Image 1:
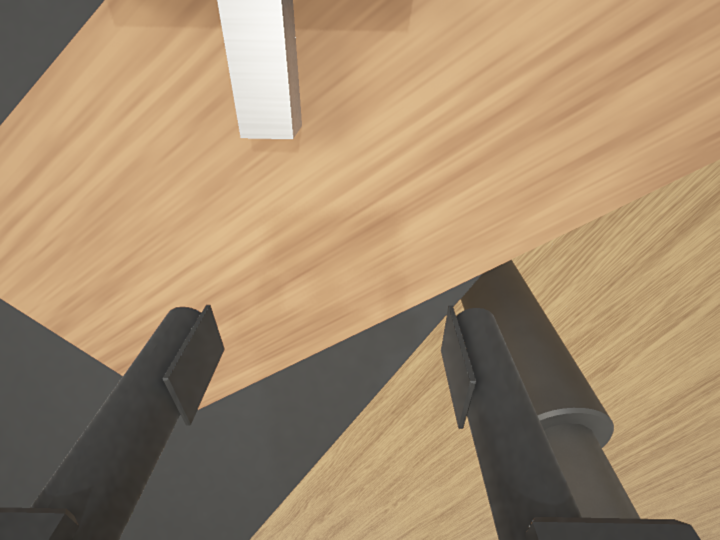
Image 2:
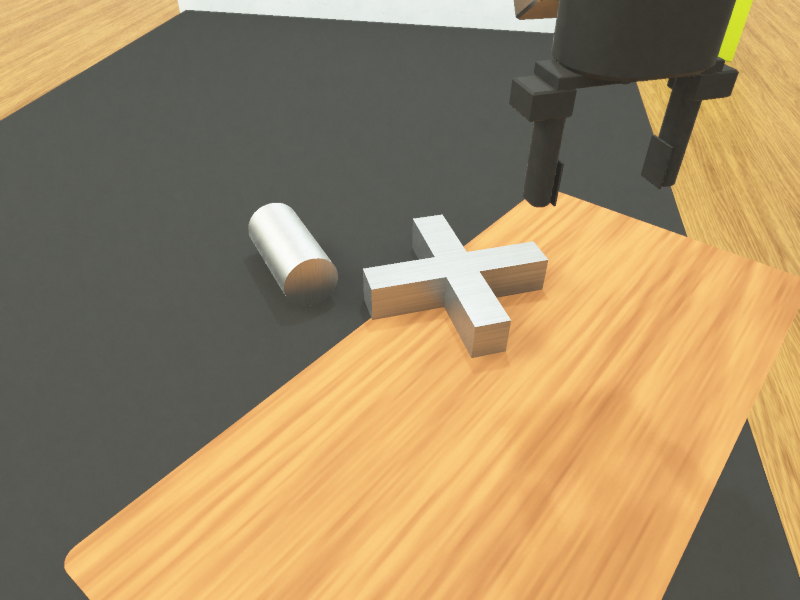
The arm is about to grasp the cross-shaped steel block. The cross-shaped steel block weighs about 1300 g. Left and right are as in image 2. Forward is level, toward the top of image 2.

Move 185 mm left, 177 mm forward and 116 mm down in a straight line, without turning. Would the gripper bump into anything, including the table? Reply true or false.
true
